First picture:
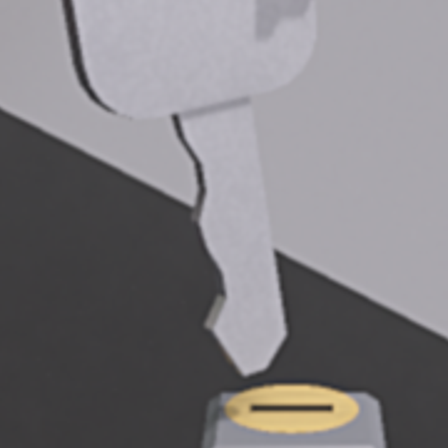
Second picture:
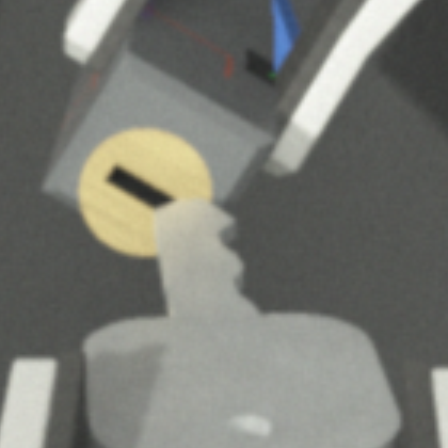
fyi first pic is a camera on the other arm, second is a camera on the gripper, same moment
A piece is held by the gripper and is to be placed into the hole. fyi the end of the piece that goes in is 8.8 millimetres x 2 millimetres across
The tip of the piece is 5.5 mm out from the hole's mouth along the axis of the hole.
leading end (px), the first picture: (250, 369)
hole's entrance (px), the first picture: (291, 408)
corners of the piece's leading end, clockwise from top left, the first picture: (235, 371), (256, 364), (265, 368), (244, 375)
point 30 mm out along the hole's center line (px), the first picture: (291, 141)
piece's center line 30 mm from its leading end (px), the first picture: (207, 97)
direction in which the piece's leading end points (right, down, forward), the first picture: [0.14, 0.96, 0.25]
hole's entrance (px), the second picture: (145, 192)
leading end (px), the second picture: (191, 207)
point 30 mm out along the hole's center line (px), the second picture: (128, 294)
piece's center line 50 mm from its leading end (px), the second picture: (245, 438)
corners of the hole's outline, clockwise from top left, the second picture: (115, 162), (187, 204), (175, 222), (103, 180)
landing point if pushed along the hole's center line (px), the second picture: (193, 191)
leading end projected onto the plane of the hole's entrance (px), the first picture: (250, 418)
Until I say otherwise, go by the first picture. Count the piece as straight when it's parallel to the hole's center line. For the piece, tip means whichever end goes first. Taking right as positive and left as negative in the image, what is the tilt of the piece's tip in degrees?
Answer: 8°
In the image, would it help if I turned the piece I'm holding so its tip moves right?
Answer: No
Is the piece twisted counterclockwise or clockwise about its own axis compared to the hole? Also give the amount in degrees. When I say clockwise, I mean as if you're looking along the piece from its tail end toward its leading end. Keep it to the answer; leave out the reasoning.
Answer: counterclockwise, 30 degrees
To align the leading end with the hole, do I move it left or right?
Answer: right
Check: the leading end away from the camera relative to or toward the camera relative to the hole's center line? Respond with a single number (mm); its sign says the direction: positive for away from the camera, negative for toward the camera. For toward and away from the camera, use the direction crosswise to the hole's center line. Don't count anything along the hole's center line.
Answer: -2.9
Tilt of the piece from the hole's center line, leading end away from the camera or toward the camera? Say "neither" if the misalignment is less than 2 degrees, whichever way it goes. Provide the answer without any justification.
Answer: neither
